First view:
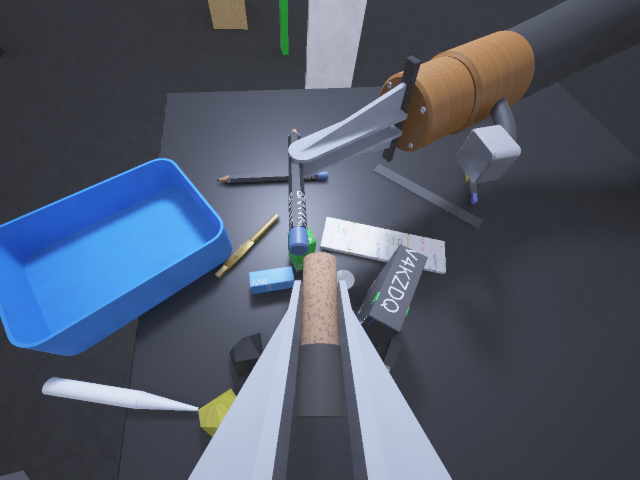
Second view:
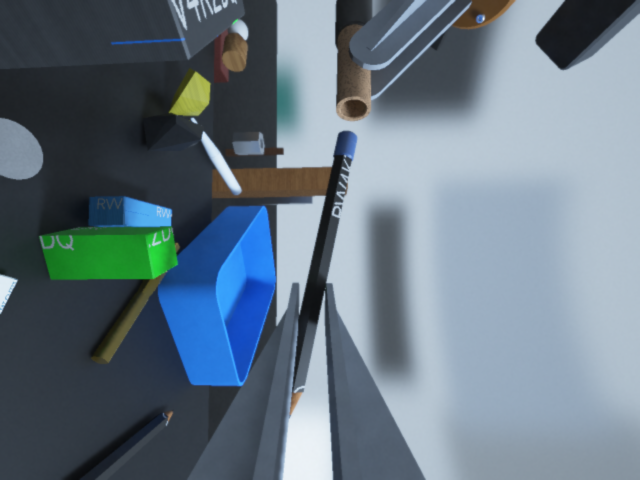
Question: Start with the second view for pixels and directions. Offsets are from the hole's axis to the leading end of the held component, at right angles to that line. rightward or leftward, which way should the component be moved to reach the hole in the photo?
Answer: rightward
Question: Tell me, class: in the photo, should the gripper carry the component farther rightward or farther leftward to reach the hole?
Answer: It should carry it farther rightward.
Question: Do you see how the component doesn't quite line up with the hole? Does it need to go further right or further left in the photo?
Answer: It needs to go further right.
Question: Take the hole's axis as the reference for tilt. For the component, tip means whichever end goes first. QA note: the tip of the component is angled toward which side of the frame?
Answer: Right
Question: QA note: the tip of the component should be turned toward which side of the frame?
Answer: Left
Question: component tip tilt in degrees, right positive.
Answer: 11
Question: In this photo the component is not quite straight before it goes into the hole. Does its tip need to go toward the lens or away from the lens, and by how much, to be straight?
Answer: Away from the lens, 3°
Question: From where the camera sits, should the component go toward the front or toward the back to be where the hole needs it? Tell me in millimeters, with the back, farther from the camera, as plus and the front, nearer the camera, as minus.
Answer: -11.1 mm
